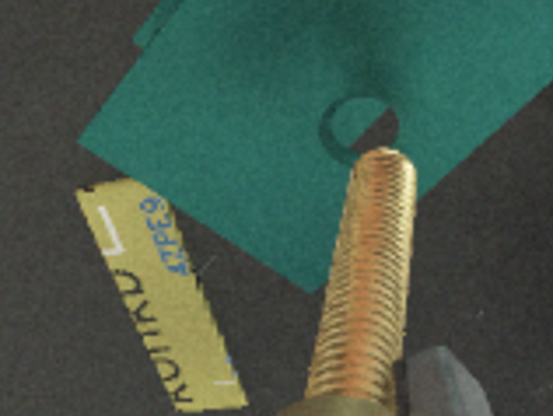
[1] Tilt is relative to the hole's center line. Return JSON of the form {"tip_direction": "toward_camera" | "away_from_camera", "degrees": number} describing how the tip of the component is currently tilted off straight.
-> {"tip_direction": "away_from_camera", "degrees": 4}
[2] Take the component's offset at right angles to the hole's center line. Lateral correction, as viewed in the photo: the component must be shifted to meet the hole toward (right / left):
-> Left
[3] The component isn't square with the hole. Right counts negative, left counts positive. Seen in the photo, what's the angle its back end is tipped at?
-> 5°
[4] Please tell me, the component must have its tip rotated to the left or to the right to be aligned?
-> To the left.
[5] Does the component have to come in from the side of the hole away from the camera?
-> Yes
